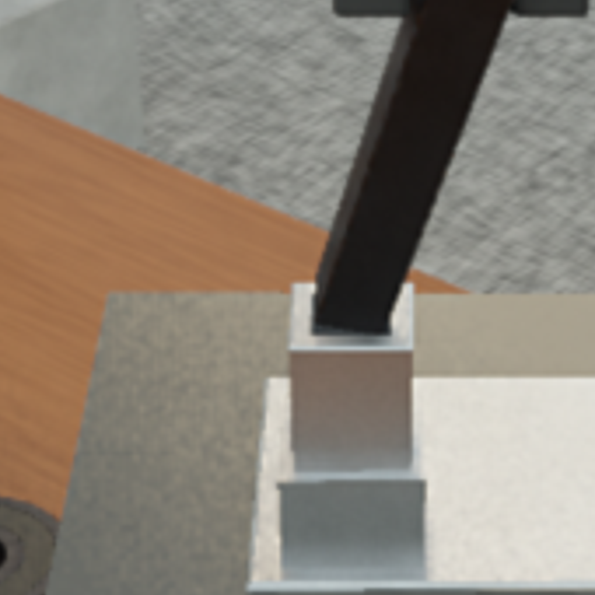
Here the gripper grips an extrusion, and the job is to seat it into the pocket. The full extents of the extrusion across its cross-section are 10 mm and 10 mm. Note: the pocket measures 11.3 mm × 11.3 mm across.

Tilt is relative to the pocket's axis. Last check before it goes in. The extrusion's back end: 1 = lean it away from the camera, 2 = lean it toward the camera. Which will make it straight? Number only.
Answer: 1

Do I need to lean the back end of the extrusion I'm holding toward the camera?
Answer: No.

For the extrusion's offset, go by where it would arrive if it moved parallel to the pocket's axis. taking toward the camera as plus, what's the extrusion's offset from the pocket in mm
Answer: +2 mm

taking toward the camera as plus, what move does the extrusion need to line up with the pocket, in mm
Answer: -2 mm

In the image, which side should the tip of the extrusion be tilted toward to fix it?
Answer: Right

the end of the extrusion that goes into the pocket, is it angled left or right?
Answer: left

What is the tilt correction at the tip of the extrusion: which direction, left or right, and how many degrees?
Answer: Right, 14°
